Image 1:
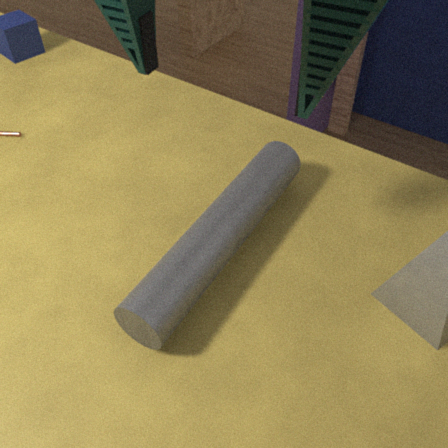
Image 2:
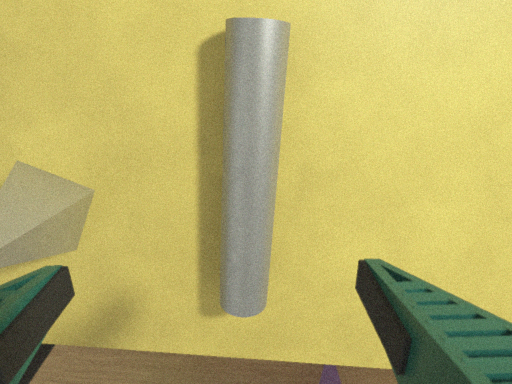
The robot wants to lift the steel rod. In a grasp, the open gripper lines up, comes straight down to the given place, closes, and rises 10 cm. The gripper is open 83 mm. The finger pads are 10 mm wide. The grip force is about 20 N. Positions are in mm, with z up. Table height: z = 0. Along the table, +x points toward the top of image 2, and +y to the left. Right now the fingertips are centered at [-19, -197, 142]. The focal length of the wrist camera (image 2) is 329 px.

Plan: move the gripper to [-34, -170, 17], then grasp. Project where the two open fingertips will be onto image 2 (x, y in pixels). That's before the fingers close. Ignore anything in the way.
[128, 183] and [254, 181]

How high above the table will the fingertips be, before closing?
17 mm

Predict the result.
A finger hits the steel rod on the way in.
